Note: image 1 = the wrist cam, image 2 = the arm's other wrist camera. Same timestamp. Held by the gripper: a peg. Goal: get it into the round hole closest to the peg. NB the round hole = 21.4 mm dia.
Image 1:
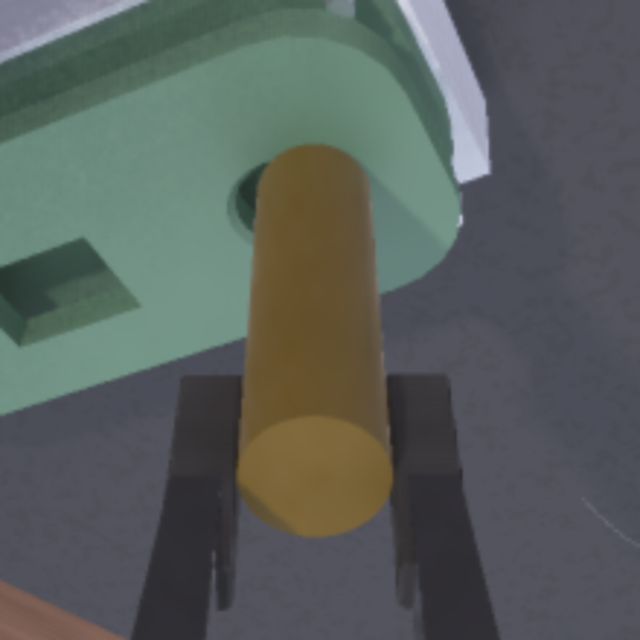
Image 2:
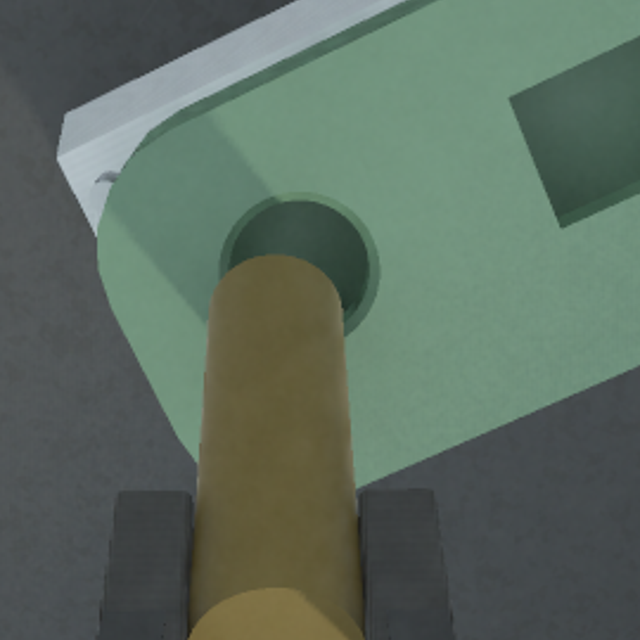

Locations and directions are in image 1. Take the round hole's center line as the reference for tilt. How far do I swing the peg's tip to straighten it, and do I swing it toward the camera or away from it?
15°, toward the camera

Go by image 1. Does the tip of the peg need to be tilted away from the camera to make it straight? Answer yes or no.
no

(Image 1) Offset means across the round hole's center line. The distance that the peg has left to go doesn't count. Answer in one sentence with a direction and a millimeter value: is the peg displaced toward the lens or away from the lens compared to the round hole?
It is displaced 6 mm toward the lens.

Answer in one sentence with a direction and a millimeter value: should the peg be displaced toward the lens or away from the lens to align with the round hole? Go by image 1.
It should be displaced 6 mm away from the lens.

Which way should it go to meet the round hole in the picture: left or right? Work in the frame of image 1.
Left
